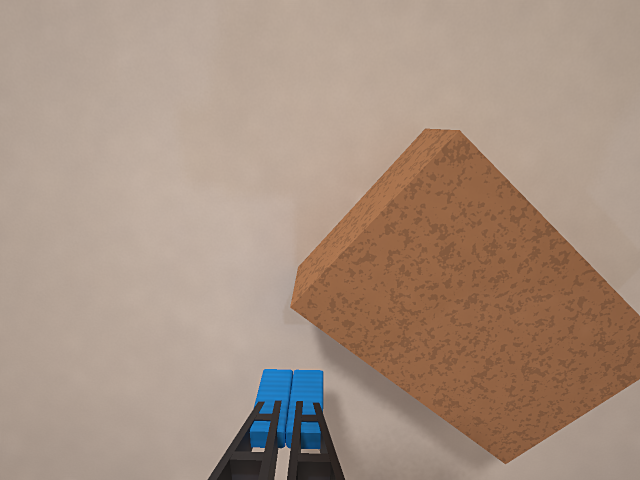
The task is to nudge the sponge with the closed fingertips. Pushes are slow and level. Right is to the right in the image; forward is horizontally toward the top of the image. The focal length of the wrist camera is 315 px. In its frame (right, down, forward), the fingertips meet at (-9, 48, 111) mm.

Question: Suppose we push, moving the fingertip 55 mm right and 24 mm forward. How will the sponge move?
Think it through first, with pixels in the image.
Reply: The push goes from (293, 376) to (460, 320).
In the image, it goes mostly right.
The center of mass is at (467, 306). Projected to the push's height, it's at (473, 314).
The push's line passes through the center of mass.
Pushing right, through the center of mass, slides it with almost no turn.
Answer: It slides along with almost no turn.

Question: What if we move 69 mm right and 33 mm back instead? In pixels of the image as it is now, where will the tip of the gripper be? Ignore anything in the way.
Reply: (474, 446)

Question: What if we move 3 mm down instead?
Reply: (294, 369)
